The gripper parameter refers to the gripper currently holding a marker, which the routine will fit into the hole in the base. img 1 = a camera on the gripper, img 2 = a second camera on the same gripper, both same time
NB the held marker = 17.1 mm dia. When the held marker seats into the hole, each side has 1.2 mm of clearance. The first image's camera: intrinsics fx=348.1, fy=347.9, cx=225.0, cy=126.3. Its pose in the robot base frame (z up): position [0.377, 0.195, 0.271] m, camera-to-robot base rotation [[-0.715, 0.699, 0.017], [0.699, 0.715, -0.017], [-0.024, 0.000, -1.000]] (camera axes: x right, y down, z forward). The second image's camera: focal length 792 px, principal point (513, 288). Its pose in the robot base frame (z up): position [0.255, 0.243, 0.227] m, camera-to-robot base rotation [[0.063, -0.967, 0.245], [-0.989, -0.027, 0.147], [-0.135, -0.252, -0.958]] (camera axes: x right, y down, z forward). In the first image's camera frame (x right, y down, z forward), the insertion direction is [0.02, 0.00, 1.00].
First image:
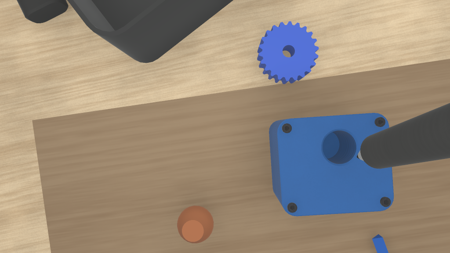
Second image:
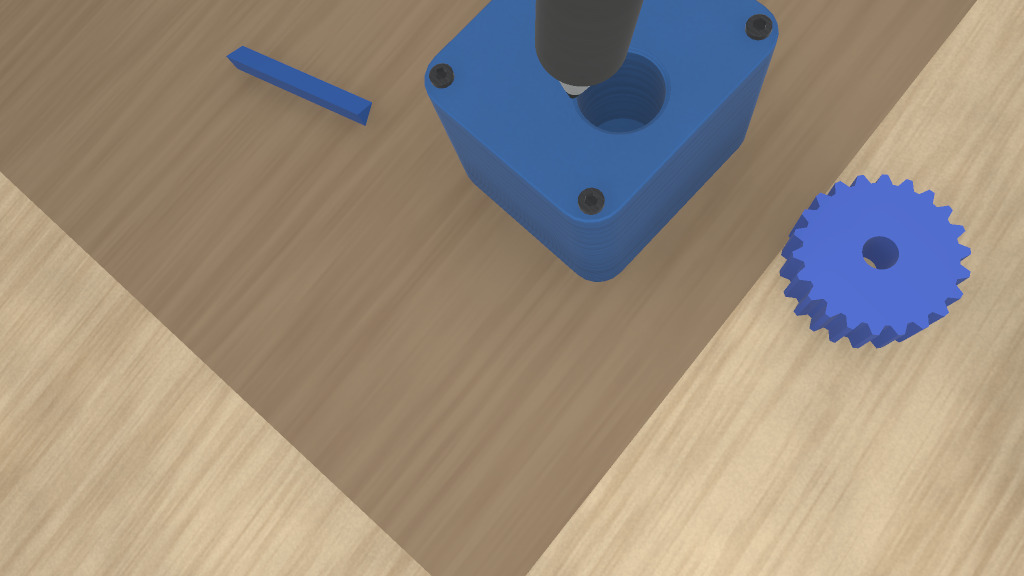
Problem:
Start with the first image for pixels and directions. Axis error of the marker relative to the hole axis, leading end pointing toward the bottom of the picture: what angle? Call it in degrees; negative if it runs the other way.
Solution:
10
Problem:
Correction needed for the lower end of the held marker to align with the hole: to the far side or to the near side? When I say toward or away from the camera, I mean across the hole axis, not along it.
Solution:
near side
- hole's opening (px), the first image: (339, 147)
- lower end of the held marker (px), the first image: (358, 156)
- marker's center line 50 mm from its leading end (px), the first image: (400, 145)
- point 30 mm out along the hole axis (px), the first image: (358, 150)
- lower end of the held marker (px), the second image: (572, 94)
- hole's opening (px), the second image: (620, 89)
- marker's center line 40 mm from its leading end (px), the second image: (587, 7)
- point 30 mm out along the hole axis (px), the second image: (619, 8)
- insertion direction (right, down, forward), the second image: [0.14, 0.25, 0.96]
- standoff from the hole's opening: 3.4 mm
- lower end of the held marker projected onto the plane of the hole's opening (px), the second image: (573, 102)
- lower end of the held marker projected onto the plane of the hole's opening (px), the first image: (356, 156)
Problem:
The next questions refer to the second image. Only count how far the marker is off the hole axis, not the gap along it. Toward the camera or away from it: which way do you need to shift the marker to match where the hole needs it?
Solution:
Away
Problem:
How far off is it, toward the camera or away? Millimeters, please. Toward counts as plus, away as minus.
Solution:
+2.0 mm
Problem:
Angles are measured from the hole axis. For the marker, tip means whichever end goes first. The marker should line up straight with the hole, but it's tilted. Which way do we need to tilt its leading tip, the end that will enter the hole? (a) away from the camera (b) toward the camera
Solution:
b
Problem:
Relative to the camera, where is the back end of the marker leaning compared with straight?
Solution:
Toward the camera
